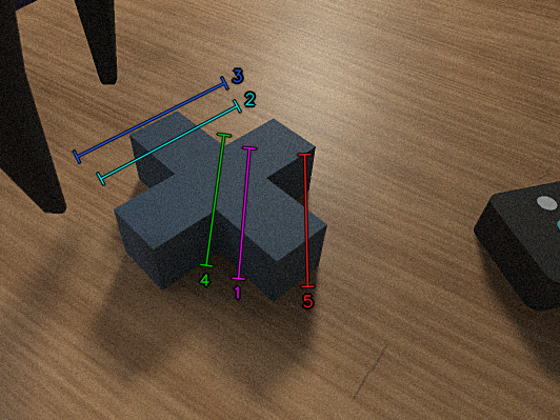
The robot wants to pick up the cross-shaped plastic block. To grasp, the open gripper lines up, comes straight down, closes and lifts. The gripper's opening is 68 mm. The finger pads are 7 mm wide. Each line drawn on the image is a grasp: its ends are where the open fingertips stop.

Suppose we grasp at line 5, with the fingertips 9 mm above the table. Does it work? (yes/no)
no
